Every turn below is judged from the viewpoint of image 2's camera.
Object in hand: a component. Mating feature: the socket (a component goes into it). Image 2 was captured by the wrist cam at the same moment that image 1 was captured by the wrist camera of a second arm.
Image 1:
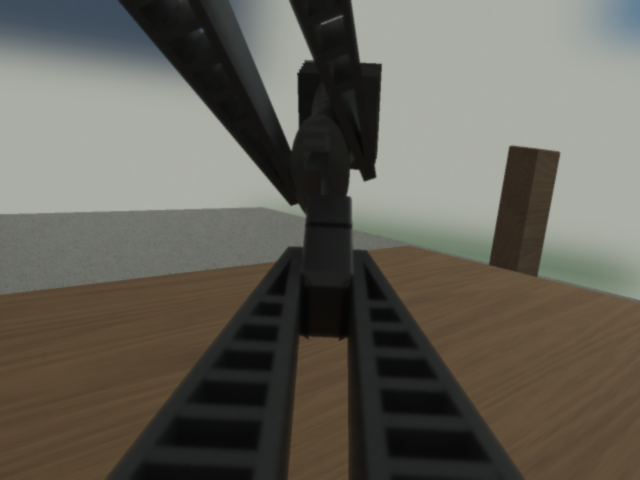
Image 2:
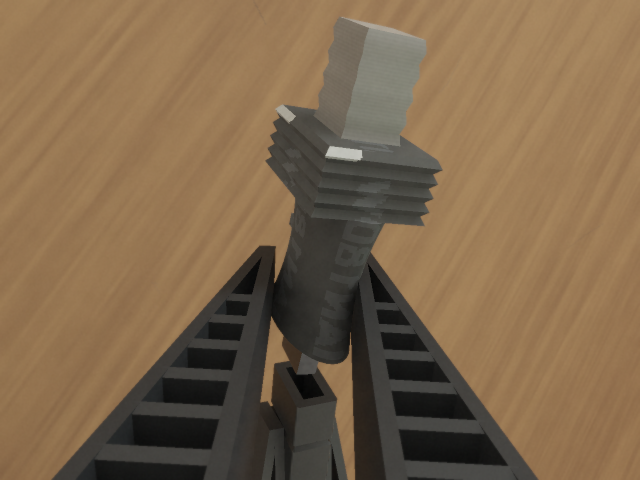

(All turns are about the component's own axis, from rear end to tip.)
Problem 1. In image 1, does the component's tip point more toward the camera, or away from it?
toward

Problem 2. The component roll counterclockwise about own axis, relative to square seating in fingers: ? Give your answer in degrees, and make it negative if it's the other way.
+21
